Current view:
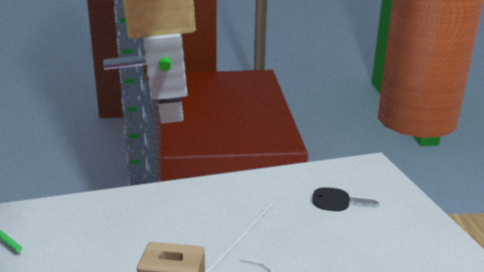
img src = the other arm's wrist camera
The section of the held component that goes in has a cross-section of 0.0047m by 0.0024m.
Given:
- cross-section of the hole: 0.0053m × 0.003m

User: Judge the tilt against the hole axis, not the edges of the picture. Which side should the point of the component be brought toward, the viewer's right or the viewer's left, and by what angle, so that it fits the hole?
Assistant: The viewer's left, 4°
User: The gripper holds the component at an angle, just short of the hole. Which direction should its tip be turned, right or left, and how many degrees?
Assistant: Left, 4 degrees
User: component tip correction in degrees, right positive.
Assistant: -4
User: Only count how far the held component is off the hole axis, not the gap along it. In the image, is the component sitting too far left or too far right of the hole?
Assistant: Right
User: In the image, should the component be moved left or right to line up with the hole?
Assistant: Left
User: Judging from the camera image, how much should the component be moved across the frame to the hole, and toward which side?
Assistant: 1.3 mm toward the left
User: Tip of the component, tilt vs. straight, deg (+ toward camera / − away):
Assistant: -12°
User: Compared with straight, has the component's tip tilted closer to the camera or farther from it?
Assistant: Farther from the camera.
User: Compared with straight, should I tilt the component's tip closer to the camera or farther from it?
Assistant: Closer to the camera.
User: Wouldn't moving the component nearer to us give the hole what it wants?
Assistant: Yes
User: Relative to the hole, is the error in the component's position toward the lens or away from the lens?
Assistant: Away from the lens
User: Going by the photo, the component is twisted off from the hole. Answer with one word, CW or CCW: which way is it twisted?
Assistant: CCW
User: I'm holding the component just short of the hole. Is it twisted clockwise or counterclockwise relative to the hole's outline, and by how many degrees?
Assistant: Counterclockwise, 14 degrees.
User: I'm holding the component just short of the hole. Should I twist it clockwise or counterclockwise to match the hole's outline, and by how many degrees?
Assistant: Clockwise, 14 degrees.
